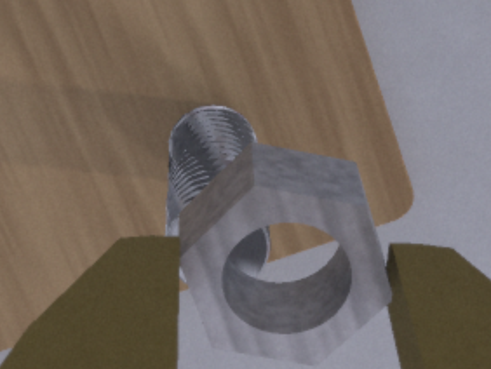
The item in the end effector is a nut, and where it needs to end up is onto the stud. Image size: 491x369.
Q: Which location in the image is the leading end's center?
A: (281, 230)

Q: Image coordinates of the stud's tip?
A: (218, 249)

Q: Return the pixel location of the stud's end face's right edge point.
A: (269, 244)

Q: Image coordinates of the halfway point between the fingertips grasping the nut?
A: (282, 260)

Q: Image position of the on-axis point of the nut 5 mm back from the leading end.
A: (284, 258)

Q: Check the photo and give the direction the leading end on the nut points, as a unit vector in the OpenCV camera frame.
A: [0.02, -0.51, 0.86]

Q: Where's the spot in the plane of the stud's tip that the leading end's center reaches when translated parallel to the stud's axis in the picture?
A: (278, 212)

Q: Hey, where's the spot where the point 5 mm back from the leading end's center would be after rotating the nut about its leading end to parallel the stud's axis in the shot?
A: (284, 254)

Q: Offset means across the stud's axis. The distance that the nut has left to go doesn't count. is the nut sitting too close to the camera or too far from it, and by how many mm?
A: too close to the camera, 3 mm
